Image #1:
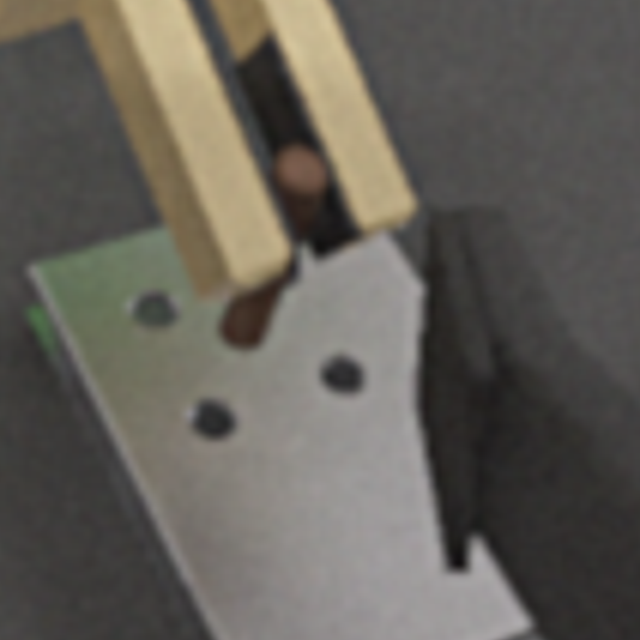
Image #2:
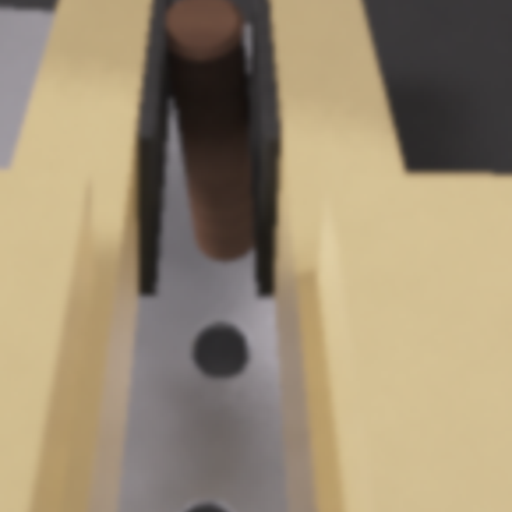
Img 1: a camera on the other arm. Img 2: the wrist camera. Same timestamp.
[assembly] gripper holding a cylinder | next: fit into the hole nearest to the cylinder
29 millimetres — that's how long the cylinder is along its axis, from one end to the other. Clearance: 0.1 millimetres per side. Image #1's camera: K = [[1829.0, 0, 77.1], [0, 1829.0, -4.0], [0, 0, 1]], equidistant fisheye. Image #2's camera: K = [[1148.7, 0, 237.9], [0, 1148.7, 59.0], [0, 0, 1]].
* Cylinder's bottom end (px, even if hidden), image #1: (241, 333)
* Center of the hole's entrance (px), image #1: (214, 418)
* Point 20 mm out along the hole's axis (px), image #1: (233, 318)
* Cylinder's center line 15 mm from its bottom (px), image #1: (271, 251)
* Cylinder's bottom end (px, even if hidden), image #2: (227, 235)
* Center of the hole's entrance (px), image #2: (221, 348)
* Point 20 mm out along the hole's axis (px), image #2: (221, 267)
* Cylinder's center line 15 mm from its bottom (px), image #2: (215, 138)
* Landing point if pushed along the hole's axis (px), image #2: (225, 323)
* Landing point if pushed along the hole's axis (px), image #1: (221, 436)

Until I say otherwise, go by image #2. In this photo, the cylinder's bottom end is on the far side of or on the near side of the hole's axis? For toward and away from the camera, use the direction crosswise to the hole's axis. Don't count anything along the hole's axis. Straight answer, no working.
Far side

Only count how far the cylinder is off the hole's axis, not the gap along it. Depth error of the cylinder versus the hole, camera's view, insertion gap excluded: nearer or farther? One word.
farther

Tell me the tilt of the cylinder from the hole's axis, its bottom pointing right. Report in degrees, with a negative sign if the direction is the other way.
4

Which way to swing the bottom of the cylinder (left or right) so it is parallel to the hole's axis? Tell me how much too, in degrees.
4 degrees left

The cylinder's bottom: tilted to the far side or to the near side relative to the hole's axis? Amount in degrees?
4 degrees to the near side
